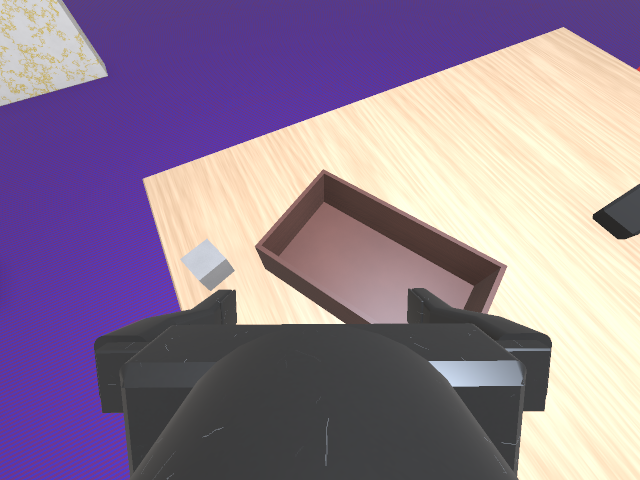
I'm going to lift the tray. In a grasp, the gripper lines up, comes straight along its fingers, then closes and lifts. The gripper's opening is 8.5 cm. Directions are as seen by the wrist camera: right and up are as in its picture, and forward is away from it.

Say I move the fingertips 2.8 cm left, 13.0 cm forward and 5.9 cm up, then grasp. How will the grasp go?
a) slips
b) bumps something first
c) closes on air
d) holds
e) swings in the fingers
d

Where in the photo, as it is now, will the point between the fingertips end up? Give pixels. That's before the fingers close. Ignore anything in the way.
[291, 211]
